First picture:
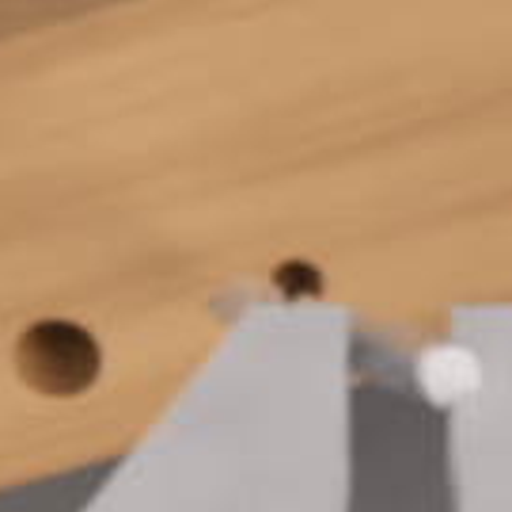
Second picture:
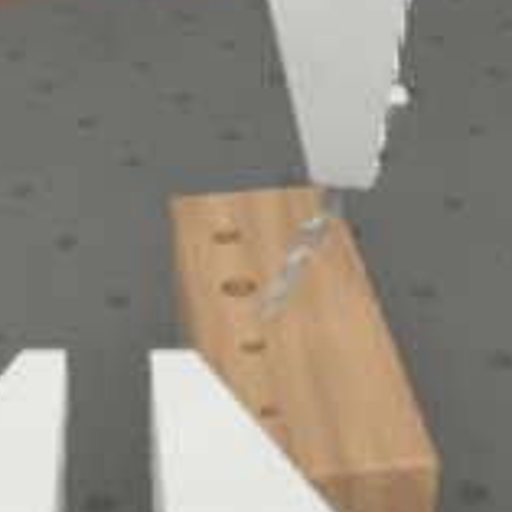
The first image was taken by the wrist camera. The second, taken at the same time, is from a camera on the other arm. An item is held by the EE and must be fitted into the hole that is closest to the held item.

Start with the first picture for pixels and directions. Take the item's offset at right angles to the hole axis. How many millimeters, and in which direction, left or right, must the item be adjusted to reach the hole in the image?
4.8 mm, right
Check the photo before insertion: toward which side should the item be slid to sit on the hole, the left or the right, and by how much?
The right, 4.8 mm
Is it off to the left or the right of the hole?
left
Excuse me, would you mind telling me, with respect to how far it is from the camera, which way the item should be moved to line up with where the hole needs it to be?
Farther from the camera
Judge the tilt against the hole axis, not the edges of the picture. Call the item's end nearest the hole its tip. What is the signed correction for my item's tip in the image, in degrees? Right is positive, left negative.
13.2°
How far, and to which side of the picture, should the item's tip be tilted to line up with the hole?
13.2° to the right
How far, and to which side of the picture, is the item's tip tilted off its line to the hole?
13.2° to the left
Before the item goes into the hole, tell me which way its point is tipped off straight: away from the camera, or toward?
Away
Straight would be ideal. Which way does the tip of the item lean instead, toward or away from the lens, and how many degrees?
Away from the lens, 25.9°
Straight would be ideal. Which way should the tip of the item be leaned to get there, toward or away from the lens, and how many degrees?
Toward the lens, 25.9°
